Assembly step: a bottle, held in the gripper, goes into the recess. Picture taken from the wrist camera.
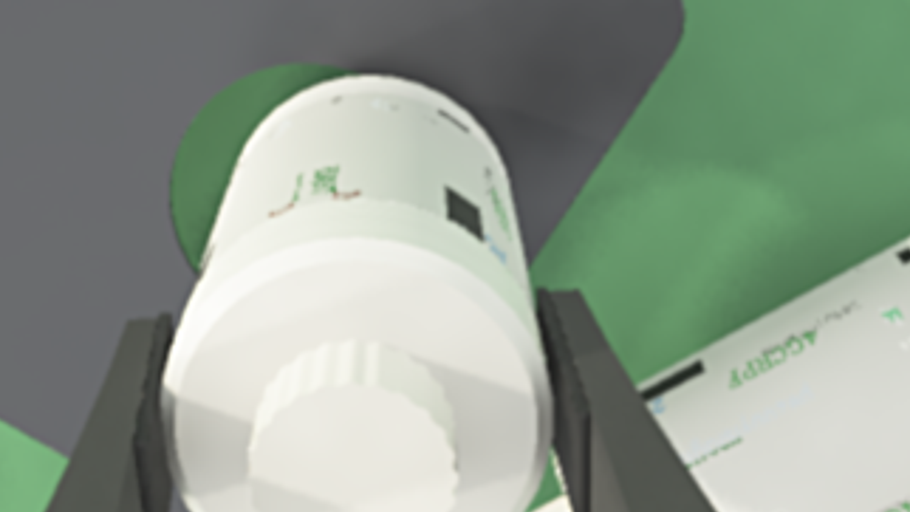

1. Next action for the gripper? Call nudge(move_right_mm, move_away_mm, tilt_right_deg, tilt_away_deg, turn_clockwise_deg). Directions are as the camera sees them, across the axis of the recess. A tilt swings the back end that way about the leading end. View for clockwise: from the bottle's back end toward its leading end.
nudge(-10.5, 3.3, -3, -1, 0)
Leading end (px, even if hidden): [370, 211]
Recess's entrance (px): [307, 202]
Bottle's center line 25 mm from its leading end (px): [366, 261]
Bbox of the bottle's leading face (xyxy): [243, 86, 497, 329]
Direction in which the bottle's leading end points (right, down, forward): [0.04, -0.37, 0.93]
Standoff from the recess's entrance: 5.0 mm
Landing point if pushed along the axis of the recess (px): [372, 203]
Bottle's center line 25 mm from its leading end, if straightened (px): [359, 256]
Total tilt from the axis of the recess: 3°
